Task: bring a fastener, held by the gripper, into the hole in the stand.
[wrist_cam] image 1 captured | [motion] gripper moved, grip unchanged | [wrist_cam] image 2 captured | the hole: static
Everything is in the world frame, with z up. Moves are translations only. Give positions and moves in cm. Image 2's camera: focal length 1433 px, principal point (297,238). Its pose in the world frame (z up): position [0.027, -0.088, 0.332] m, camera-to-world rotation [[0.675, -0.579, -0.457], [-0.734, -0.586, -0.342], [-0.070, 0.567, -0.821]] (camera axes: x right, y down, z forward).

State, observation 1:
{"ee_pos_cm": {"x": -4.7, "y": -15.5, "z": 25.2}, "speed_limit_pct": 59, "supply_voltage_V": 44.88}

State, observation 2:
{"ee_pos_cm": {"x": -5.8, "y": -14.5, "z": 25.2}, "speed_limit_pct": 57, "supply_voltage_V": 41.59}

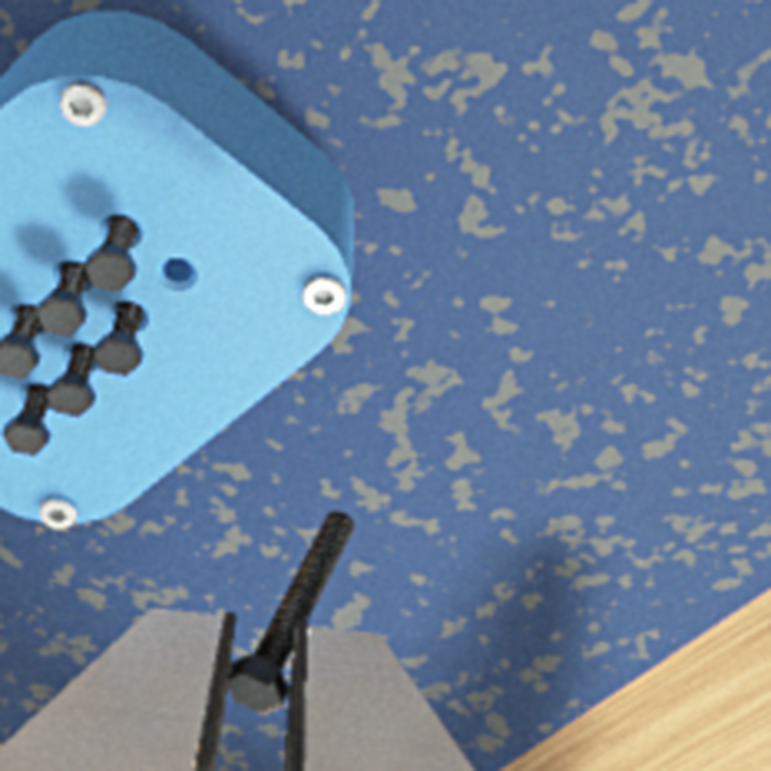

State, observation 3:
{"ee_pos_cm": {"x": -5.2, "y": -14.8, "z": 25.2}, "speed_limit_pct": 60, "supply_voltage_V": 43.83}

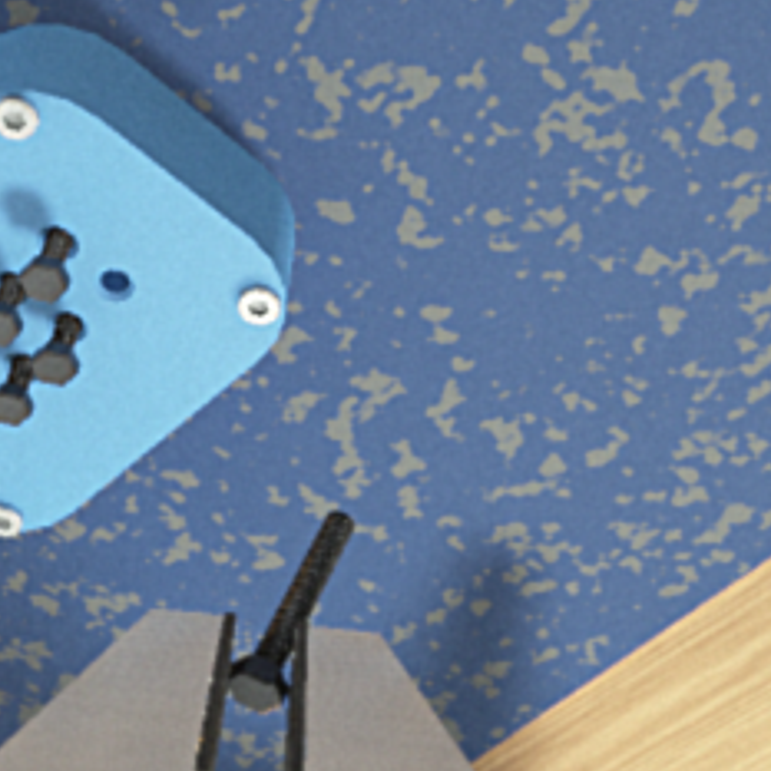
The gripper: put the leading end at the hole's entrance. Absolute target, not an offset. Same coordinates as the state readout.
{"x": -6.7, "y": -12.6, "z": 22.2}

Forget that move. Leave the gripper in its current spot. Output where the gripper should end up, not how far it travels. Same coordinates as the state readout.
{"x": -5.2, "y": -14.8, "z": 25.2}

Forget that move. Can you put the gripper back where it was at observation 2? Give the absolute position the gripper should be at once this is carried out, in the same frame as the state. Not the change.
{"x": -5.8, "y": -14.5, "z": 25.2}
